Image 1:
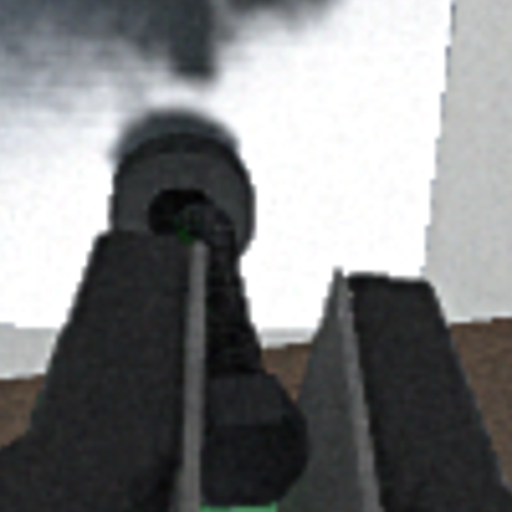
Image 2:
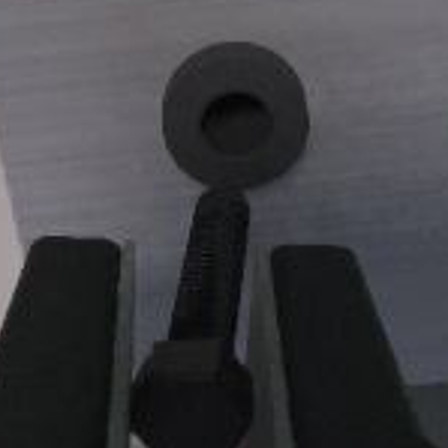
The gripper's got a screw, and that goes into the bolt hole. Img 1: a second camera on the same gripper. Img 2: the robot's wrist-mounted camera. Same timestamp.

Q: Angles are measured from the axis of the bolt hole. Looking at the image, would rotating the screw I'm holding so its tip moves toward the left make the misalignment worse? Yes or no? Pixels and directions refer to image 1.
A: Yes
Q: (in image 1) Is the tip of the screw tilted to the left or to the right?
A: The tip is tilted to the left.
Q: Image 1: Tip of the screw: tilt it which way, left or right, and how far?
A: 6° to the right
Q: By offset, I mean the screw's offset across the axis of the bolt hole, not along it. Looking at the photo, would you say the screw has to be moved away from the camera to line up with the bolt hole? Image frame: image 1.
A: Yes
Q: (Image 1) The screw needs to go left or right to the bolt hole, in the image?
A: Left
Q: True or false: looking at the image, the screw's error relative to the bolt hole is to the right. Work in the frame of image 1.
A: True
